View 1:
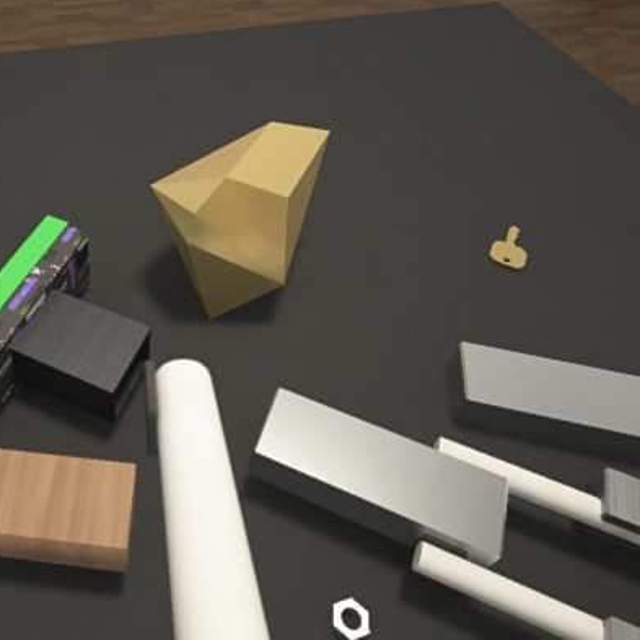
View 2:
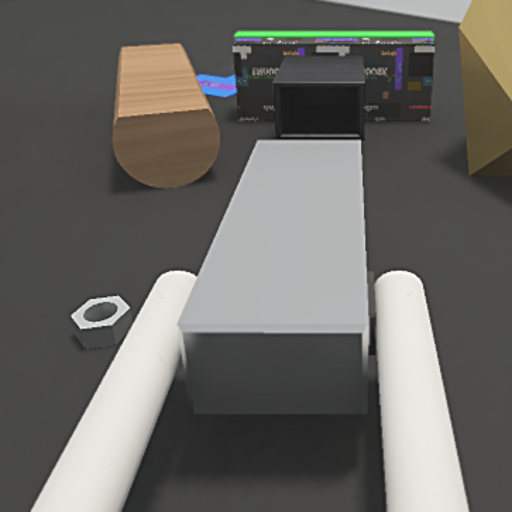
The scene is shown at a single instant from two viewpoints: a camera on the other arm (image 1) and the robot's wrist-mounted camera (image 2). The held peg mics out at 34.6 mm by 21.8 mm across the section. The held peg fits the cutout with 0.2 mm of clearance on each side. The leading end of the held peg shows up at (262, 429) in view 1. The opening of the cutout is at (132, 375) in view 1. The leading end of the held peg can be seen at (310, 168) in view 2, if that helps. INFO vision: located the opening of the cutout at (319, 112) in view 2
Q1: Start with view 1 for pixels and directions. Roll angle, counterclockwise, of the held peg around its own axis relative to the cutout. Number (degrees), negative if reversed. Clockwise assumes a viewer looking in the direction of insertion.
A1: 0
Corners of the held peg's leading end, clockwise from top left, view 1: (276, 389), (269, 411), (247, 469), (253, 449)
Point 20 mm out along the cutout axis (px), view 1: (170, 391)
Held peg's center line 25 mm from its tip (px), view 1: (316, 452)
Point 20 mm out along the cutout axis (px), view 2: (317, 126)
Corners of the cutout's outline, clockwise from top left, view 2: (279, 88), (358, 88), (358, 135), (281, 135)
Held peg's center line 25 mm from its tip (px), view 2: (304, 200)
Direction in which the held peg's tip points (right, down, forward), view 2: [0.00, -0.40, 0.92]
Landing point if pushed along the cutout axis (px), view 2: (319, 112)
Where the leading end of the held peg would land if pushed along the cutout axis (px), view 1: (132, 375)

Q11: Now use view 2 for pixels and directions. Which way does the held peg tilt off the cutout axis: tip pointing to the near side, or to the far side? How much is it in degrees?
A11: 0 degrees
